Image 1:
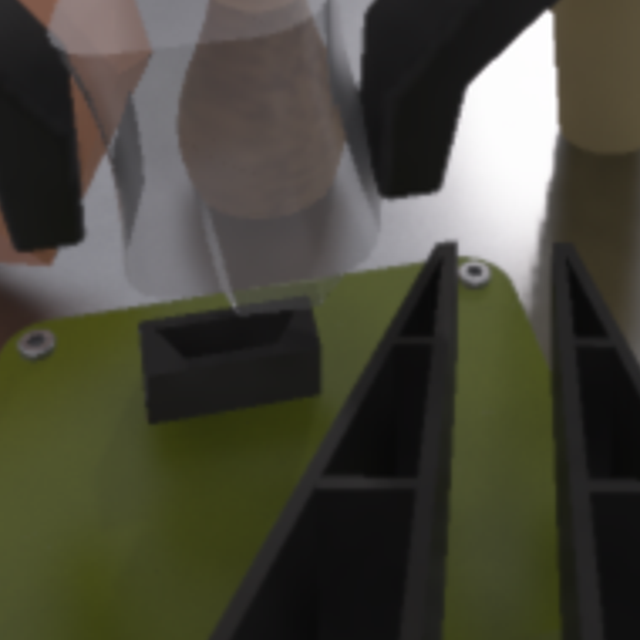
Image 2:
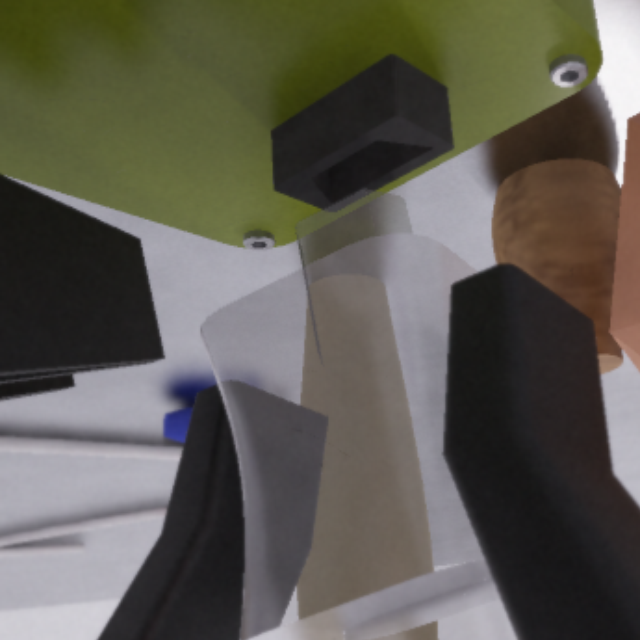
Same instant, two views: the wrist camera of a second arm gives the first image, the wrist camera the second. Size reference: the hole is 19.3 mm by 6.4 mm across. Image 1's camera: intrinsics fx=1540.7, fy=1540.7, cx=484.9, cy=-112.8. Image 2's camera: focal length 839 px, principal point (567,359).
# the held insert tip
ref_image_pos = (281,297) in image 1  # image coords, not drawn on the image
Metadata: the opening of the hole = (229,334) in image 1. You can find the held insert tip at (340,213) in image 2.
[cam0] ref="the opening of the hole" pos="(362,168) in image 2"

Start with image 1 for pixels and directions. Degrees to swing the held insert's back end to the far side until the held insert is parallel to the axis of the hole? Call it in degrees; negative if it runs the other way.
+1
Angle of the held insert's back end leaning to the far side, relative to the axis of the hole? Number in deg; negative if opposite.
-1
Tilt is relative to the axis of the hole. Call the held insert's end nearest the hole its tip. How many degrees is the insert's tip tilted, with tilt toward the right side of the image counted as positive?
9°
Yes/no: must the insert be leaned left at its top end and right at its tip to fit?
no
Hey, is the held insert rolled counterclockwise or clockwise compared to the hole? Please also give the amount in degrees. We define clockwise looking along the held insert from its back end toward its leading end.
14° clockwise
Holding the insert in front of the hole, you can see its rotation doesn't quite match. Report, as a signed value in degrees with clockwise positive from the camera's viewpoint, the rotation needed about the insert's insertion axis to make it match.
-14 degrees
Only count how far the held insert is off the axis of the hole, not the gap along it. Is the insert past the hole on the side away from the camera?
Yes
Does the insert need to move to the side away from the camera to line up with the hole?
No
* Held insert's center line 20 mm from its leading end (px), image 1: (252,184)
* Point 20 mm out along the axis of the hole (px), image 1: (222,216)
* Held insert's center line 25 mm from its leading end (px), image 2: (375,379)
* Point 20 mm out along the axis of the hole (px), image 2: (373,313)
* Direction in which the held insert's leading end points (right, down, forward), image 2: [-0.27, -0.89, 0.36]
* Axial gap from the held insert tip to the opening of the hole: 0.24 cm
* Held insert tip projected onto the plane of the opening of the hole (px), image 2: (339,197)
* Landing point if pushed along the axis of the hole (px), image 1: (282,311)
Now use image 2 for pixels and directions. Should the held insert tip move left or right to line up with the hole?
Right
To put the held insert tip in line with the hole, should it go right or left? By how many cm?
0.32 cm right
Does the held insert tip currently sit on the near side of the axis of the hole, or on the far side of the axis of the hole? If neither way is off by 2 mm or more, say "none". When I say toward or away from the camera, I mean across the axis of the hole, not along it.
Far side
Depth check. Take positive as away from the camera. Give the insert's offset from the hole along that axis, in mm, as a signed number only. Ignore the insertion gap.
+7.4
